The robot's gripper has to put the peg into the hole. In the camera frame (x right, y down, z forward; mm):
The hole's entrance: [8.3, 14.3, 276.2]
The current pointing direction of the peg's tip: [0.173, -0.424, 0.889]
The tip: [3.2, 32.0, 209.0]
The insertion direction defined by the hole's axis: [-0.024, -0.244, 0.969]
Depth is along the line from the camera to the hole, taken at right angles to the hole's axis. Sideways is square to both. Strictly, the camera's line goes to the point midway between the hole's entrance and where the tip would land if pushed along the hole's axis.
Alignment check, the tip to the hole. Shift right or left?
right
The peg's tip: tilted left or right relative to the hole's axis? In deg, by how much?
right, 13°
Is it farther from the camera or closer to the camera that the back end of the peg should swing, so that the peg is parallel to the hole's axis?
closer
